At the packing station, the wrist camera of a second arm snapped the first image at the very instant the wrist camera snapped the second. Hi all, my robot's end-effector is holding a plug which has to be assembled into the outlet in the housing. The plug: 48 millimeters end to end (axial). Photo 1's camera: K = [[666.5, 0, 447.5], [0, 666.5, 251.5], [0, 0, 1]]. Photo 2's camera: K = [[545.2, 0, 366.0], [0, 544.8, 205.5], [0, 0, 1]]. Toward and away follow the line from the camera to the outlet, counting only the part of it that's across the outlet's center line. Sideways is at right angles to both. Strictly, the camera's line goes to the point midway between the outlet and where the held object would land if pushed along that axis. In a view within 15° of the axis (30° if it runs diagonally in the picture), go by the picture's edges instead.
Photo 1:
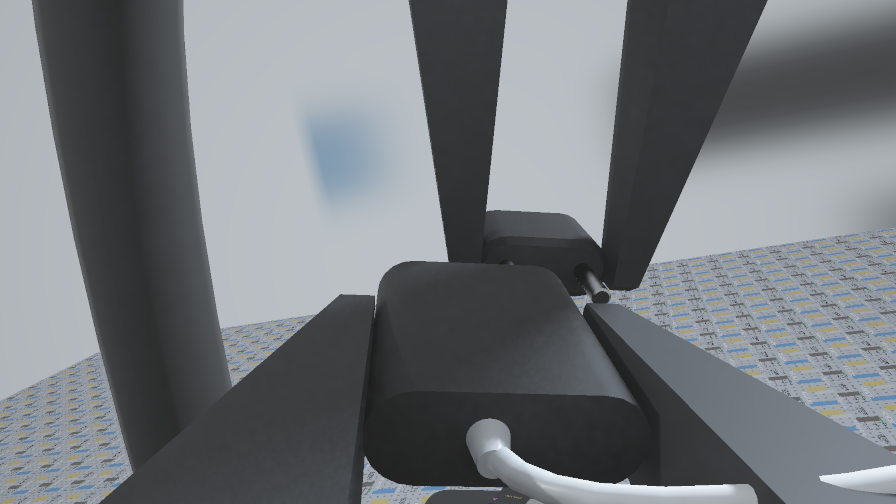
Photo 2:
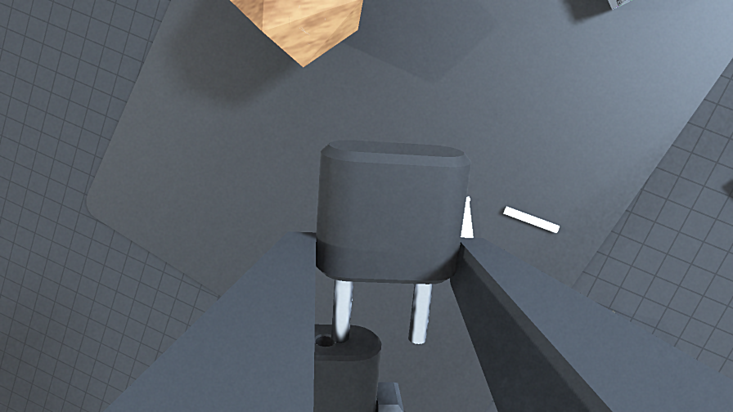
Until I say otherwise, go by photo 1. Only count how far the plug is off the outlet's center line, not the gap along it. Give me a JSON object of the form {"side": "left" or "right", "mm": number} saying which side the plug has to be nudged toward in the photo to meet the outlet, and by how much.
{"side": "left", "mm": 20}

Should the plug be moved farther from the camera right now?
No

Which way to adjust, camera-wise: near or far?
Near.
